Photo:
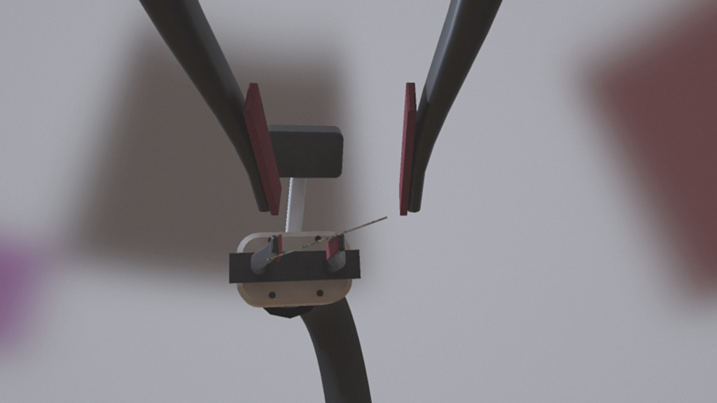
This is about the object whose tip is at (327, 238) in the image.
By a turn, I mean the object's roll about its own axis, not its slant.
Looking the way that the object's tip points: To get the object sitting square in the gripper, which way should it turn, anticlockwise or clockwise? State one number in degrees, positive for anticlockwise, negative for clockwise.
18
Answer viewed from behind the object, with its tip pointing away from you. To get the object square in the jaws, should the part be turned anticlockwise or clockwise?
Anticlockwise
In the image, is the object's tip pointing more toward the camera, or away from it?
Toward
